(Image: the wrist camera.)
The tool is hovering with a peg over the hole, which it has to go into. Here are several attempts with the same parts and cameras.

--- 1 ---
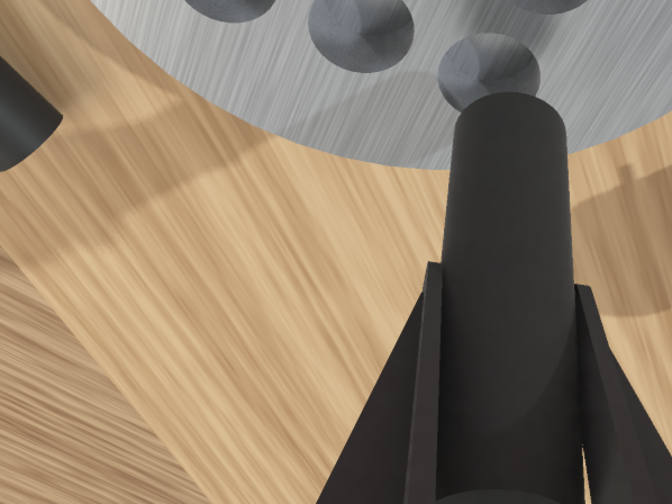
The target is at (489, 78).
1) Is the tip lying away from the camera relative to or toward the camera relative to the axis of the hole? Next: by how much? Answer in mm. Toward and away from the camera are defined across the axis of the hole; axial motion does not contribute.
Toward, 1.2 mm
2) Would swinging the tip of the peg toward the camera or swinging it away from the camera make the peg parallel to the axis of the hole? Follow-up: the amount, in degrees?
Away, 4°

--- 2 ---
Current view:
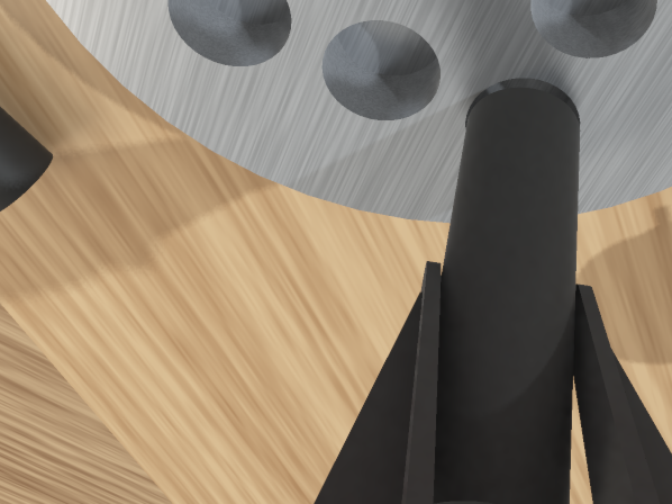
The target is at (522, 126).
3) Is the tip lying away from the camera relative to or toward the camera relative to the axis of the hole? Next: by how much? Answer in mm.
Toward, 0.1 mm
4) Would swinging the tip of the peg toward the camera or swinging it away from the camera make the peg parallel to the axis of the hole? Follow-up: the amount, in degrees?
Away, 7°

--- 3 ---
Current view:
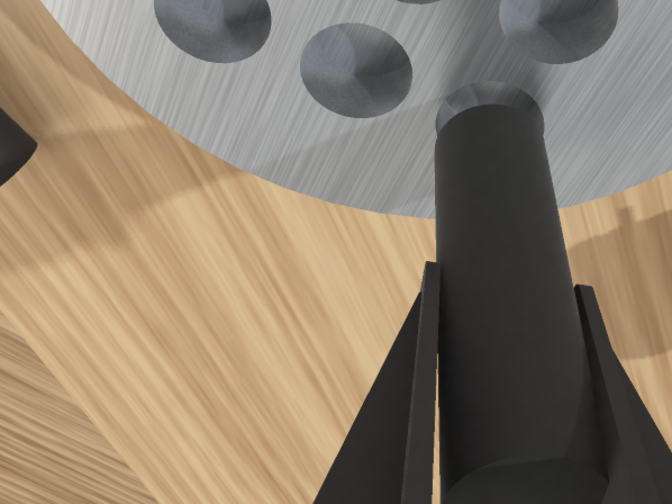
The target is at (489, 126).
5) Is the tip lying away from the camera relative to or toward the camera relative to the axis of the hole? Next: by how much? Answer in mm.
0.0 mm
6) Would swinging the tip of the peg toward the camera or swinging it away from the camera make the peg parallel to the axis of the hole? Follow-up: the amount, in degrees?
Toward, 2°

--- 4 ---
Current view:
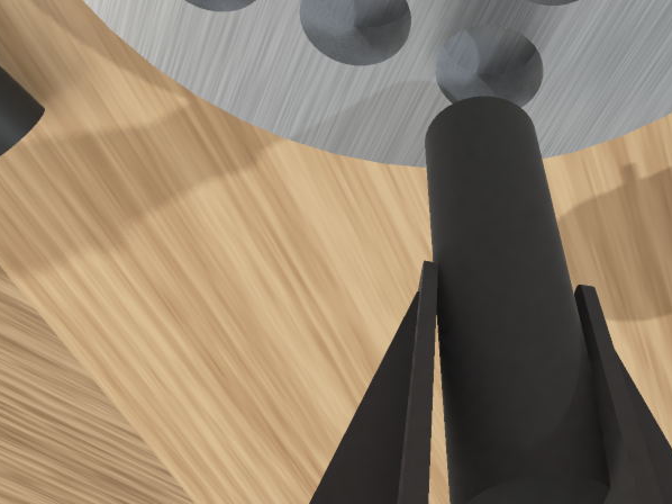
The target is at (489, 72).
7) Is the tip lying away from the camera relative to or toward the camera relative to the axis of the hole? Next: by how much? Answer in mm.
Away, 6.8 mm
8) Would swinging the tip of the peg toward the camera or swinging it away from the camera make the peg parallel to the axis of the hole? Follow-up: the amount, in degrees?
Away, 1°

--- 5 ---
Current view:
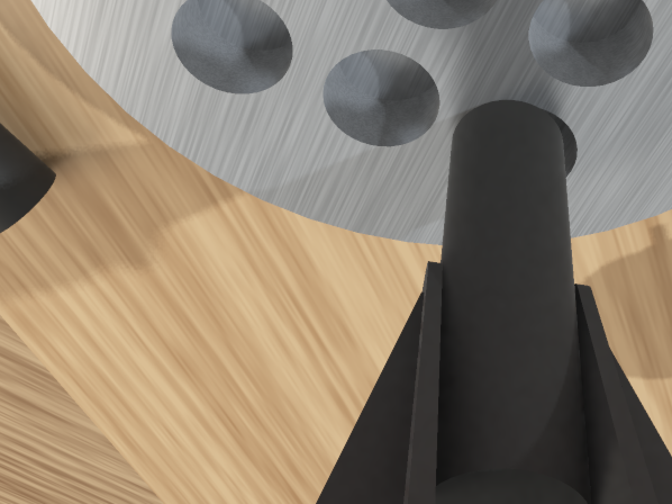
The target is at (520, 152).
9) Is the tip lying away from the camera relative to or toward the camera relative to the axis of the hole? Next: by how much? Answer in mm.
Toward, 1.8 mm
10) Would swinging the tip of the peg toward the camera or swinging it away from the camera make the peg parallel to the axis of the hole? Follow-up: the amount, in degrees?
0°

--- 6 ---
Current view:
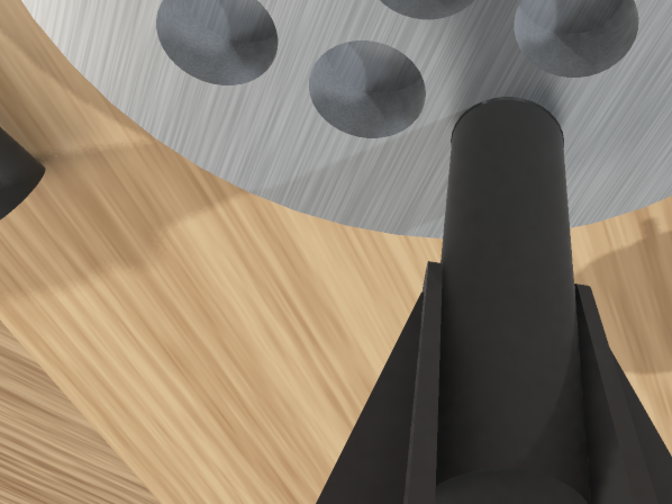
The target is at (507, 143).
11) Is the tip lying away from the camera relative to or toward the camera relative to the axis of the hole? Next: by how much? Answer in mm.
0.0 mm
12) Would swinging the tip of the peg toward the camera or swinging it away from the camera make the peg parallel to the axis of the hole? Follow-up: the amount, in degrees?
0°

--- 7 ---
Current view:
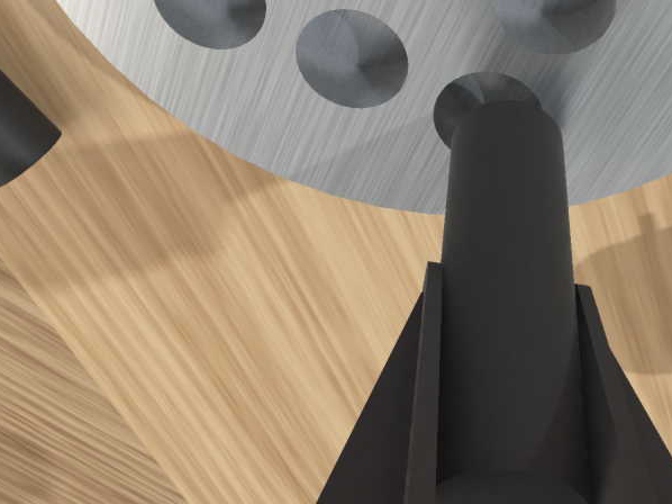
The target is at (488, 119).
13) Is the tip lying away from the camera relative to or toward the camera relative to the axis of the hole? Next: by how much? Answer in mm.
Away, 2.6 mm
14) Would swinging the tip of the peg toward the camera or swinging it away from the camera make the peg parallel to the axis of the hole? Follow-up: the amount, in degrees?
Away, 1°

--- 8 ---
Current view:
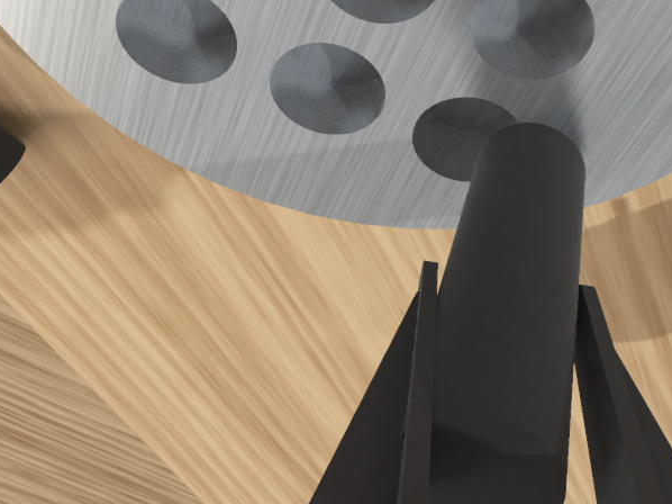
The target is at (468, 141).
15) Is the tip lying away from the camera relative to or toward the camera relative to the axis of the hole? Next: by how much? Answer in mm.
Away, 5.5 mm
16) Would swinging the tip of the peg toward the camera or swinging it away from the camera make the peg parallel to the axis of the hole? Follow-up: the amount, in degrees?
Toward, 14°
